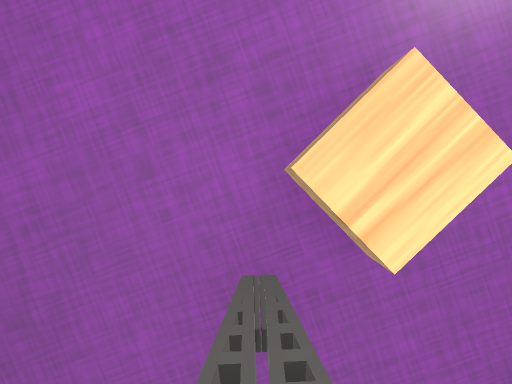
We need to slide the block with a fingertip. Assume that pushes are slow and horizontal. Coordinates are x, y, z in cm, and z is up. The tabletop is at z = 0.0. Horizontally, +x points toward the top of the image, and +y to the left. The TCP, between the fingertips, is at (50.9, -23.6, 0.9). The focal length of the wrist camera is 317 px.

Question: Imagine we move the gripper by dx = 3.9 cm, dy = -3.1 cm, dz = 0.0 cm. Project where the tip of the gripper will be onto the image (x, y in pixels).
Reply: (342, 183)

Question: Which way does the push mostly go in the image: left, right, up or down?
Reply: up

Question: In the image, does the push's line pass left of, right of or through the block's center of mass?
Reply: Left of it

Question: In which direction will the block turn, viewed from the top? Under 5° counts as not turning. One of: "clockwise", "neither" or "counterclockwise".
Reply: clockwise
